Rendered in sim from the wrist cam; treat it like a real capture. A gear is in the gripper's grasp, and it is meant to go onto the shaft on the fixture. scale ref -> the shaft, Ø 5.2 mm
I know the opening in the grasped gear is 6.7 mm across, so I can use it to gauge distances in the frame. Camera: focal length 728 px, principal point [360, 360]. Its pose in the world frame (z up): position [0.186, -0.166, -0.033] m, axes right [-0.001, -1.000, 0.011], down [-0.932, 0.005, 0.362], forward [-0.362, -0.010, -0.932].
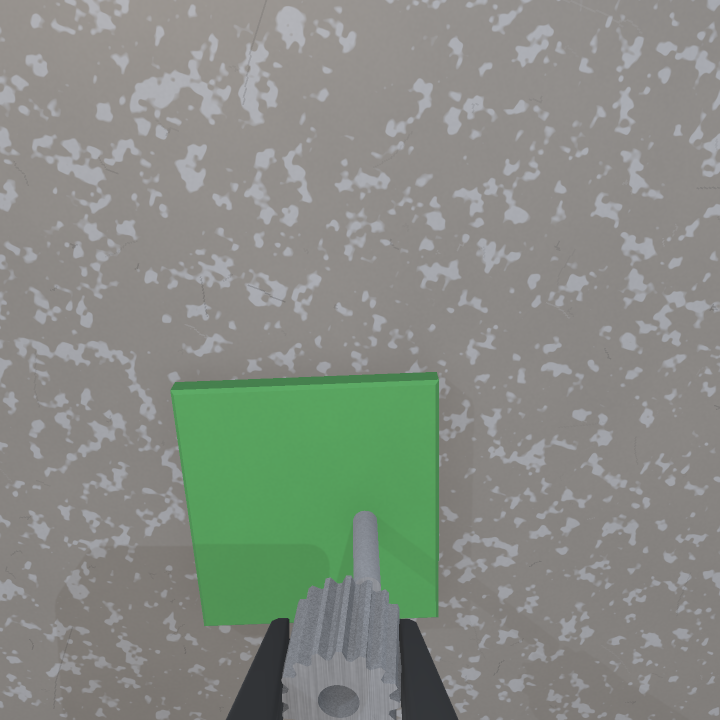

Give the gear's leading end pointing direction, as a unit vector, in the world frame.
[-0.02, -0.08, -1.00]
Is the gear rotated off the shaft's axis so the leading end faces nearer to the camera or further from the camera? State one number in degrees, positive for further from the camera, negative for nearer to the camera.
1
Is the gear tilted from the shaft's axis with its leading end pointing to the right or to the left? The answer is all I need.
right
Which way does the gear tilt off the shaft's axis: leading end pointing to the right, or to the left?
right
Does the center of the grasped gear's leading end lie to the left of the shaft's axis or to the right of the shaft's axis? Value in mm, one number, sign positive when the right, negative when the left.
-3.6
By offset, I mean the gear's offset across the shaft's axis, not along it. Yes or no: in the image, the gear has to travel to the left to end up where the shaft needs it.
No
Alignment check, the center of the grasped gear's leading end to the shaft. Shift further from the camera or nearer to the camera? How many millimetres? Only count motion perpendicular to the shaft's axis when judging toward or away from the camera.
nearer, 3.2 mm
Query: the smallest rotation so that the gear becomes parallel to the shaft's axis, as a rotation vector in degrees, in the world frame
[5, -1, 0]
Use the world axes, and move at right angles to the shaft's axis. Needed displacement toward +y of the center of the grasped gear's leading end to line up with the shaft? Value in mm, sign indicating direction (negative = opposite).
-3.5
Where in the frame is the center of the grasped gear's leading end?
[348, 620]
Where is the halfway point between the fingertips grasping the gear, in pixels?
[343, 635]
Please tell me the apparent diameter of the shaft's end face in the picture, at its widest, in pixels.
27 px
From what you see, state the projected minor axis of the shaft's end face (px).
22 px
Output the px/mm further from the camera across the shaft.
4.3
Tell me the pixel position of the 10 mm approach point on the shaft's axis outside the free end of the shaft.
[368, 625]
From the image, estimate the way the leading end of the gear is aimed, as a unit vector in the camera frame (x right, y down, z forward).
[0.07, -0.34, 0.94]
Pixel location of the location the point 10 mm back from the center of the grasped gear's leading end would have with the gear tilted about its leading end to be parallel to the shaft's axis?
[348, 660]
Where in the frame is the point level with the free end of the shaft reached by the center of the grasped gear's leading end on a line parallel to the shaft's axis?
[348, 602]
